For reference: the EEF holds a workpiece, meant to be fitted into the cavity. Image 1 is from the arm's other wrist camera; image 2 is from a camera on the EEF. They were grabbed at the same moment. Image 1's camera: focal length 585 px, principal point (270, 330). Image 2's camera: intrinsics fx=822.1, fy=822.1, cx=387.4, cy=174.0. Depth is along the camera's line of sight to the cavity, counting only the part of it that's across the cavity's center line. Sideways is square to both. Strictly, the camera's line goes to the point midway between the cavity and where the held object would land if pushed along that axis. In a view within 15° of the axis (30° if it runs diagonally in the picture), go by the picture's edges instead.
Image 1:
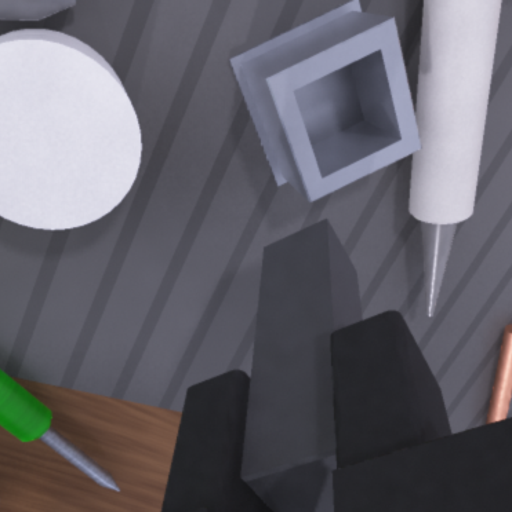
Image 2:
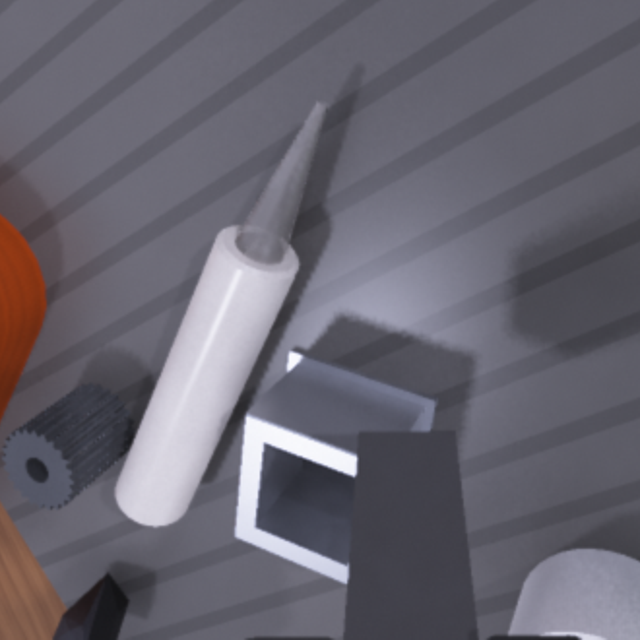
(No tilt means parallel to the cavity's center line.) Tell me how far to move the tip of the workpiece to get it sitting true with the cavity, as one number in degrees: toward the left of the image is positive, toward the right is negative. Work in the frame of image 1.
19°

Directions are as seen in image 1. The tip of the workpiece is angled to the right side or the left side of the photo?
It is angled to the right side.

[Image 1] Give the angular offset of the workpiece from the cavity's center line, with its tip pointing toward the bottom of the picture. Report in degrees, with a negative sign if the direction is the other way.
-8
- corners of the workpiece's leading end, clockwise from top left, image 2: (361, 432), (452, 431), (451, 506), (364, 507)
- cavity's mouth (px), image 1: (350, 116)
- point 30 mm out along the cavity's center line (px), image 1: (415, 151)
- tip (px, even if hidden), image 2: (407, 470)

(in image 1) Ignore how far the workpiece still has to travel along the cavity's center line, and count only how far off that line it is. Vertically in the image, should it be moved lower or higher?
Higher
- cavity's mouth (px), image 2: (305, 504)
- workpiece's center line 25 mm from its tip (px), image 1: (311, 326)

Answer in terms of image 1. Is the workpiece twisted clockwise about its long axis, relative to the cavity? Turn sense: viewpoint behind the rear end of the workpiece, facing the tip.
no
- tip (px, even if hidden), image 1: (310, 258)
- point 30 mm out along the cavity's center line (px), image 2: (222, 616)

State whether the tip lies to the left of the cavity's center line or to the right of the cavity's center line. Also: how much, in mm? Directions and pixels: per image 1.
11.4 mm left
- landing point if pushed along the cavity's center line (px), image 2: (424, 441)
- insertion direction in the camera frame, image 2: [0.36, -0.25, 0.90]
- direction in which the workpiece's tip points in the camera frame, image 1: [0.05, -0.64, 0.77]
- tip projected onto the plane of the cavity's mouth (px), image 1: (298, 243)
